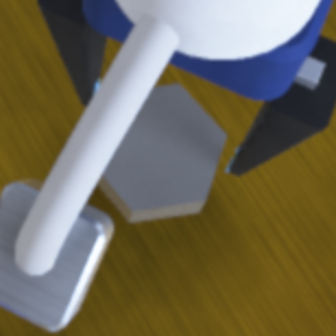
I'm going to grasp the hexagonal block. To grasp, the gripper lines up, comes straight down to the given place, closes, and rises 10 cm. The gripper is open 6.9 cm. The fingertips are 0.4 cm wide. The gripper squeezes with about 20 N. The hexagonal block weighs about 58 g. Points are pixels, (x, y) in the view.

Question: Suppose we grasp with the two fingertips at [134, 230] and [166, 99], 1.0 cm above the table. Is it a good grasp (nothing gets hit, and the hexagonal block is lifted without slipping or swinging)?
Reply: No
